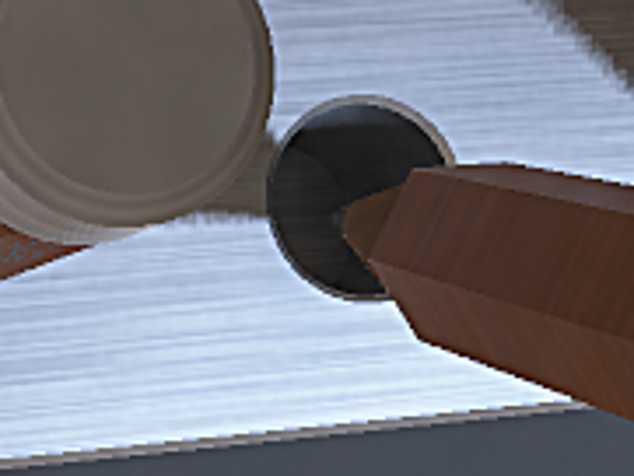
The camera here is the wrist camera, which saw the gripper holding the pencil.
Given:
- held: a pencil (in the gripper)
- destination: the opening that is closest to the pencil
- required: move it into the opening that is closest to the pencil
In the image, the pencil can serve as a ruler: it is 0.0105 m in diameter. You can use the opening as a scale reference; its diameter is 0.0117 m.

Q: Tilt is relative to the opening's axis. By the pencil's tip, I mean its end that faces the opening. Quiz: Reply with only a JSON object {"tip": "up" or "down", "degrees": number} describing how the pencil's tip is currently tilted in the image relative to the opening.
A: {"tip": "up", "degrees": 10.6}
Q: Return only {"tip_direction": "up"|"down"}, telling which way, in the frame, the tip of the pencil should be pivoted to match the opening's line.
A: {"tip_direction": "down"}
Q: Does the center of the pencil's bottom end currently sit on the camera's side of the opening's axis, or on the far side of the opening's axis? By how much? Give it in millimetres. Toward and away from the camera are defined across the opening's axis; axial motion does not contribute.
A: camera's side, 2 mm
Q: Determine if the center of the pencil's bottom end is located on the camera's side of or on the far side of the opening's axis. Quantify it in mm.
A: camera's side, 2 mm
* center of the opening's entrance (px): (366, 198)
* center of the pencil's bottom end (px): (339, 217)
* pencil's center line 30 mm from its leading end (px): (543, 273)
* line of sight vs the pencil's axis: 20.2 degrees
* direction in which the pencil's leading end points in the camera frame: [-0.32, -0.16, 0.93]
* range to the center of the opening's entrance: 15.8 cm
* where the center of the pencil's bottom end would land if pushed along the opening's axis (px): (332, 219)
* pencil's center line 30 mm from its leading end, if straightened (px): (523, 162)
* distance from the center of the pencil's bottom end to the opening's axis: 3 mm
